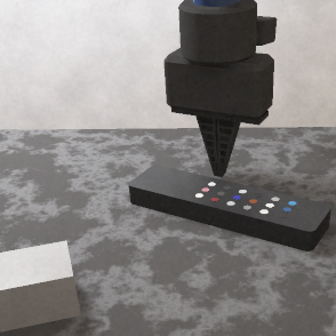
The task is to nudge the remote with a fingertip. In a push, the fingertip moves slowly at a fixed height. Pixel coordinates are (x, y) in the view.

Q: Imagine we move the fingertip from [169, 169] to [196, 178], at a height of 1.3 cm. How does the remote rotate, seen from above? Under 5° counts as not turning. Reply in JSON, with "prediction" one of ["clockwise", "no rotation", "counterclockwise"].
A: {"prediction": "no rotation"}
